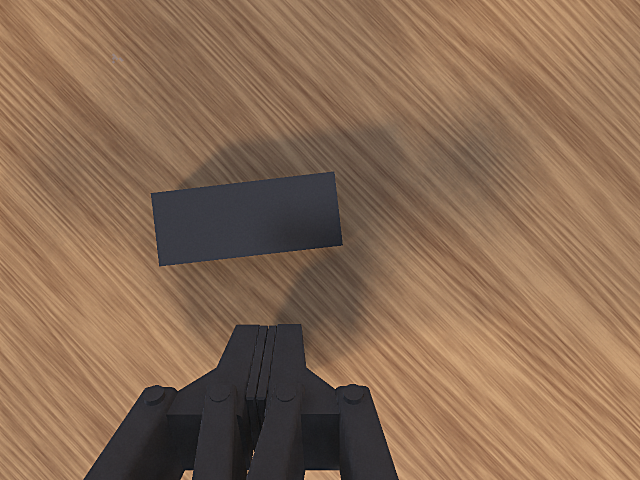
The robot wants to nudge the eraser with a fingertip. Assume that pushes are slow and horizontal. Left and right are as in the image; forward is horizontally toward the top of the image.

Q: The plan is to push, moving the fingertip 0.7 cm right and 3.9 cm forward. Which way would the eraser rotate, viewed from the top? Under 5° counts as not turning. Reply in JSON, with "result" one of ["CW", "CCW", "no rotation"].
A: {"result": "CCW"}
